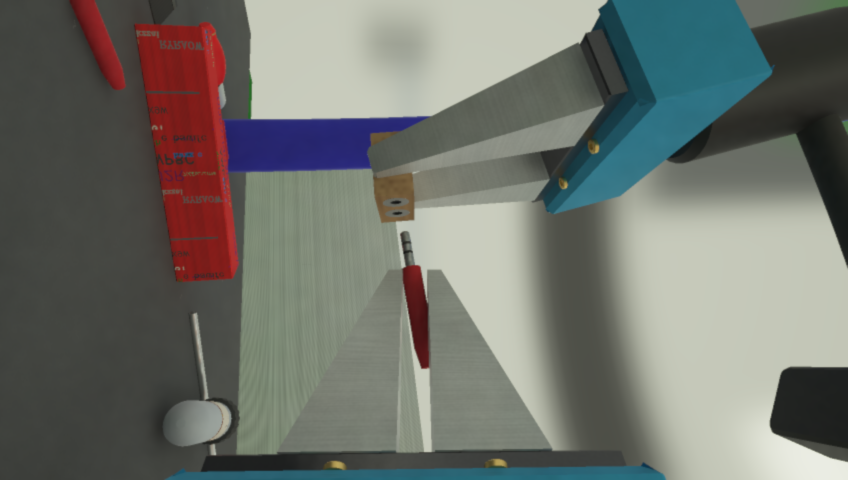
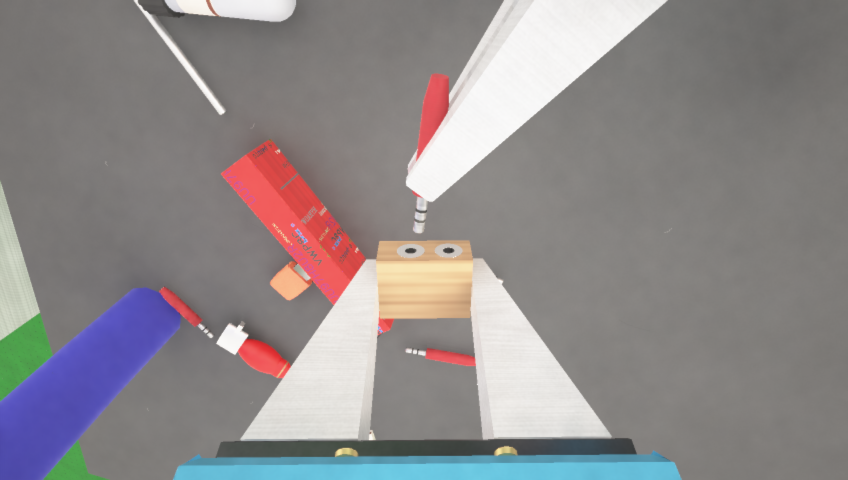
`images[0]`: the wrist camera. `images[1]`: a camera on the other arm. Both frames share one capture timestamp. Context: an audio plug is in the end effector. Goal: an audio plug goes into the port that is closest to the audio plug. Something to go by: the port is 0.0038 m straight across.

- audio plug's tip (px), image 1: [404, 232]
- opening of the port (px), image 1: [397, 213]
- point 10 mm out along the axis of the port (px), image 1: [399, 239]
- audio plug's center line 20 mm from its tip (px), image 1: [413, 284]
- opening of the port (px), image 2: [410, 250]
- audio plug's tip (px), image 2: [418, 231]
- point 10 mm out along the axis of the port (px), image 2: [410, 223]
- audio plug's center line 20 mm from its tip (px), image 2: [426, 174]
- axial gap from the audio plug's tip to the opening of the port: 8.2 mm
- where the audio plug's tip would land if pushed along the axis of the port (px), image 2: [418, 253]
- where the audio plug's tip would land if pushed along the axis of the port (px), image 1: [402, 210]
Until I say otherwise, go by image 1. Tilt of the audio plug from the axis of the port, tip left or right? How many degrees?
5 degrees left
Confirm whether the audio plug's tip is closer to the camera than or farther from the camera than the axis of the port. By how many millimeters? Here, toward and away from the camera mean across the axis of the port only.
2.6 mm closer
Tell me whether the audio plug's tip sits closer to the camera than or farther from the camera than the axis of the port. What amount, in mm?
2.6 mm closer
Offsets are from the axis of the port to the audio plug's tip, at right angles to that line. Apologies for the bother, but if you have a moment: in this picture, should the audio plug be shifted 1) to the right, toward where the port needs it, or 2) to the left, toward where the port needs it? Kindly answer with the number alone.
2
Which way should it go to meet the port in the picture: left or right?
Left
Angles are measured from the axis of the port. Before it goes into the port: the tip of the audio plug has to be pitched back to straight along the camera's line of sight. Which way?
Toward the lens
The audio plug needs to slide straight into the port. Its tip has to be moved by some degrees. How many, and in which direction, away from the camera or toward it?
8 degrees, toward the camera.
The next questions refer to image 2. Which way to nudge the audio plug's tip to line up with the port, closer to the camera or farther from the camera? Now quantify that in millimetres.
2.1 mm farther
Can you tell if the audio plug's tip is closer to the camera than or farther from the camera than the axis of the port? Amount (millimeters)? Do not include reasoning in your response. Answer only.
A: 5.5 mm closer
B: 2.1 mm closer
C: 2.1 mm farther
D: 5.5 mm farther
B
